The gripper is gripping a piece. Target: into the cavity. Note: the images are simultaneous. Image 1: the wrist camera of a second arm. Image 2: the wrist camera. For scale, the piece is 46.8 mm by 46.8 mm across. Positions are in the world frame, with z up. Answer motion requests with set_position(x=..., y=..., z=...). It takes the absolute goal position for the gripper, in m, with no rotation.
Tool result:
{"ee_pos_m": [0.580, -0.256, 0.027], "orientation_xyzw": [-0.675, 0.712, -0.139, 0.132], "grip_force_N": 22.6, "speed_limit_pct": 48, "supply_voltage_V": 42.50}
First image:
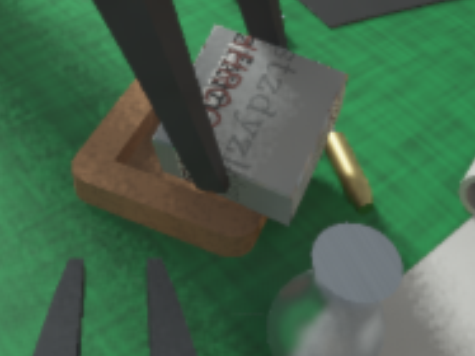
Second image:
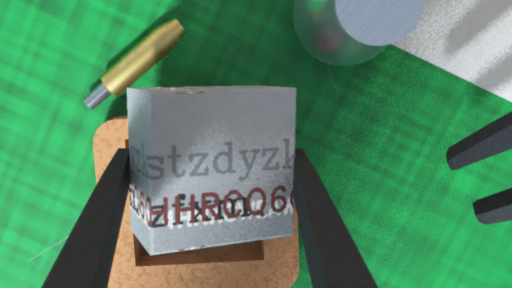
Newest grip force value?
22.6 N

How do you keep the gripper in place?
set_position(x=0.580, y=-0.256, z=0.027)
